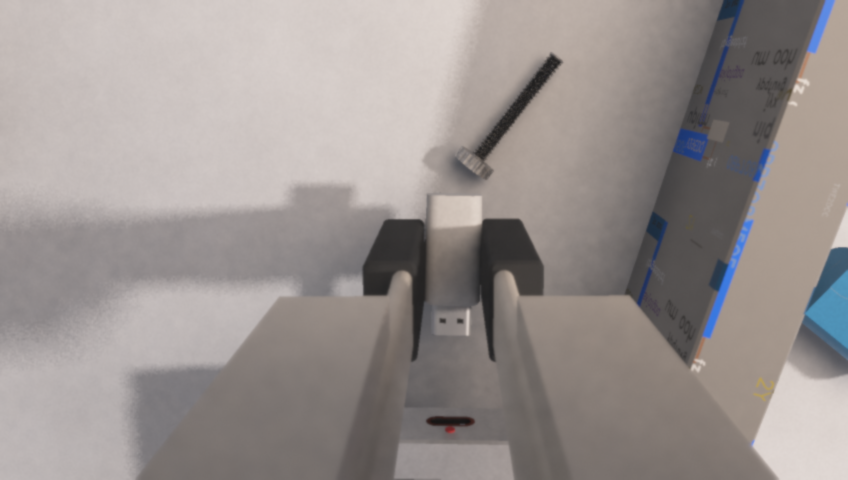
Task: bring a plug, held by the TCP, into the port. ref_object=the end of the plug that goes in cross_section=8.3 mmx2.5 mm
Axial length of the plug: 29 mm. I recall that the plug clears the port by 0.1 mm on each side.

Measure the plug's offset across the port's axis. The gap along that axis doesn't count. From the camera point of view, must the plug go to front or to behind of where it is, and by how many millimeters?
To front, 4.3 mm

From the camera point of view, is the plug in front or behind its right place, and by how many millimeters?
Behind, 4.3 mm

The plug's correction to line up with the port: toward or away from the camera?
Toward

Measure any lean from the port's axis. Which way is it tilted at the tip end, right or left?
left

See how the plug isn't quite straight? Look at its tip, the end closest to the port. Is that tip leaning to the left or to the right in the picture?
Left

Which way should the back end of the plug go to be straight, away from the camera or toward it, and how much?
Toward the camera, 4 degrees.
